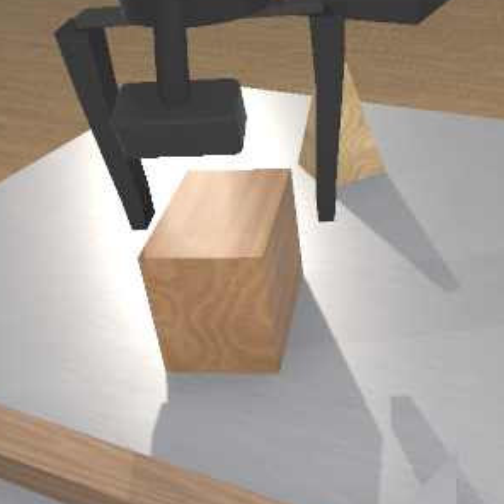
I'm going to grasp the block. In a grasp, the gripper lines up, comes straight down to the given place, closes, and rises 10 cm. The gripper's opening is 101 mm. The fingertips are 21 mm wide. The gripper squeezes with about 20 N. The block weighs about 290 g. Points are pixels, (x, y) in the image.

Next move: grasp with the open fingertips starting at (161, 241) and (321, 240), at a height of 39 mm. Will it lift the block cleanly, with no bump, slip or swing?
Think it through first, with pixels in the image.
Way in: clear.
The fingers overlap it by 39 mm from their tips.
Width at the pads: 64 mm
Once gripped, the pads press on it head-on.
Weight: about 290 g
Center of mass: (230, 266), 28 mm horizontally from the middle of where it's gripped
The pads can hold that.
Answer: Yes.
